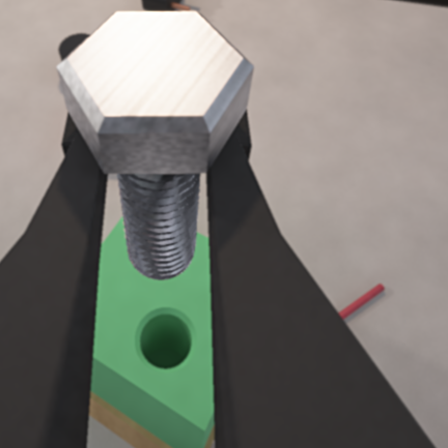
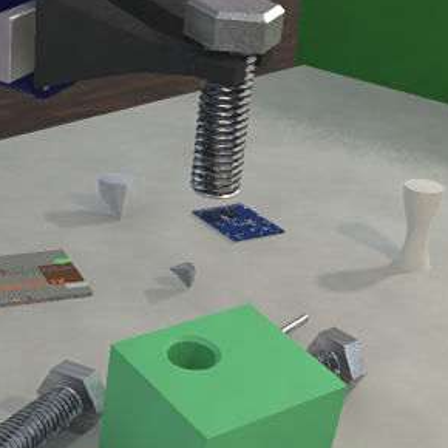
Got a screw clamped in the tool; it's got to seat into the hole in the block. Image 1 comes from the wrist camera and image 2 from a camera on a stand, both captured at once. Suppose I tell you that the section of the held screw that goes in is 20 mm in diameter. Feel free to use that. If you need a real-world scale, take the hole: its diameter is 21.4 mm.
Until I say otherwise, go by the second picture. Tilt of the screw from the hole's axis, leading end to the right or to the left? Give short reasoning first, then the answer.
Leading end at [214, 189]
50 mm back along its center line: [228, 67]
If it were straight, that would be at [234, 69]
The difference has a component of 5.9 px to the left
At about 2.71 px/mm, that's 5.9 / 2.71 = 2.2 mm
Its rear end leans asin(2.2 / 50) = 3° that way, so its leading end points to the right
Answer: Right
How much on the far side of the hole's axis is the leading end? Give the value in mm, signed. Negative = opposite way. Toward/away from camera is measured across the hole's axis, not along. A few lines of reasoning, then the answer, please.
The second picture: leading end at [214, 189], hole at [192, 352]
The first picture: leading end at [161, 248], hole at [165, 338]
Let g be the gap along the axis, d the offset away from the second picture's camera, and s the offset to the right in the second picture
s ≈ -1.8 mm
In the second picture it looks 64.7 mm out along the axis: 0.82 g + 0.58 d = 64.7
In the first picture it looks -1.4 mm across the axis (right is positive): -0.94 d - 0.33 s = -1.4
Solving: g = 77.4 mm, d = 2.1 mm
Answer: +2.1
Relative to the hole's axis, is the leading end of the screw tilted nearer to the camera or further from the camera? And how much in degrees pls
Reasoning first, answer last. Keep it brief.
If it were straight, the screw would be seen about 63° from end-on
It's seen about 65° from end-on
Its rear end leans 65 - 63 = 2° further from the camera, so its leading end points nearer to the camera
Answer: 2 deg nearer
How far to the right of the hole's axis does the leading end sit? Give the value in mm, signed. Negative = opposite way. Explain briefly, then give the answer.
Leading end at [214, 189], hole at [192, 352]
Gap along the axis ≈ 77.7 mm
Pushed straight in, it lands at [188, 348]
Its miss has a component of 4.2 px to the left
Scale that way ≈ 2.34 px/mm
Offset = 4.2 / 2.34 = 1.8 mm
Answer: -1.8
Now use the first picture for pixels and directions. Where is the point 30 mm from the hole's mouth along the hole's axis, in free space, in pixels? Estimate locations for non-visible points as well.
[165, 308]
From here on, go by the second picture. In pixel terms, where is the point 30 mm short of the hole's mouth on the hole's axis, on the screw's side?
[201, 293]
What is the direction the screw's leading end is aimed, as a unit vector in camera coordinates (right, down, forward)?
[-0.14, 0.85, 0.50]
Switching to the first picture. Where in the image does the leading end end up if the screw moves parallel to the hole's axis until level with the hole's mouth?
[162, 345]
